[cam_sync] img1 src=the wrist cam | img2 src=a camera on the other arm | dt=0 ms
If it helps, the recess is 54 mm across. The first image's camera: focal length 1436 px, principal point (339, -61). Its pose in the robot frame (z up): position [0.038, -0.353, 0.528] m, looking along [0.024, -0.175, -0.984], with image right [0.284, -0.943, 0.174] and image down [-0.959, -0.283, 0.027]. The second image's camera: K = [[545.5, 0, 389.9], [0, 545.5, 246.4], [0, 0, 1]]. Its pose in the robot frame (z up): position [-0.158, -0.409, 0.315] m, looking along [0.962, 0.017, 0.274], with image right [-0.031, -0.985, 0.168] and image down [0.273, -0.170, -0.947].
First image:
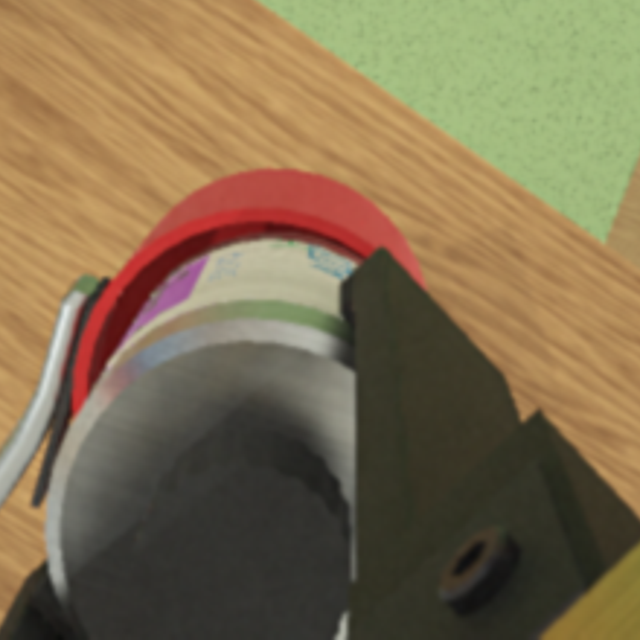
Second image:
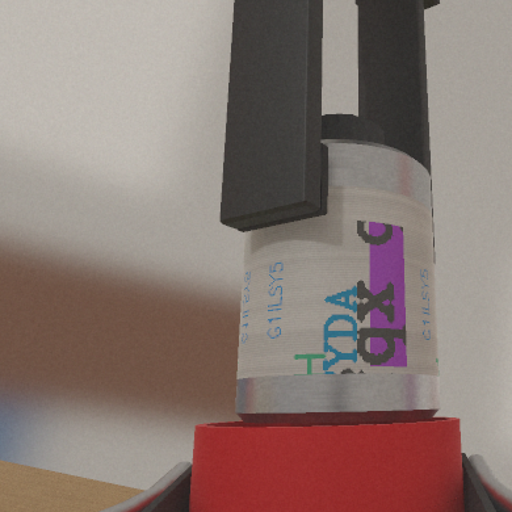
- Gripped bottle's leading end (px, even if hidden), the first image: (276, 381)
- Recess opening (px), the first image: (260, 395)
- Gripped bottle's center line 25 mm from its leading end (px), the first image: (267, 432)
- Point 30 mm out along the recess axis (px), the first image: (246, 460)
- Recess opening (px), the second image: (330, 421)
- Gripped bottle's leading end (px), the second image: (339, 419)
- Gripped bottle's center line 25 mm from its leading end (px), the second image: (340, 312)
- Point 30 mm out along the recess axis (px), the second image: (331, 290)
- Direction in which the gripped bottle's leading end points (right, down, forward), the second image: [0.02, 0.96, -0.27]
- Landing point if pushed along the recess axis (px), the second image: (339, 420)
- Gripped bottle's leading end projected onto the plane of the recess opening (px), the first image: (276, 381)

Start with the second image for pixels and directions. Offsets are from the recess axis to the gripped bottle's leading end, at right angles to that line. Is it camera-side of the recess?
No.

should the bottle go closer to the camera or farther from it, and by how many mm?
closer to the camera, 2.7 mm

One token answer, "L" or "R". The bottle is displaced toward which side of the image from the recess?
R

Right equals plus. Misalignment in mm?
2.0 mm
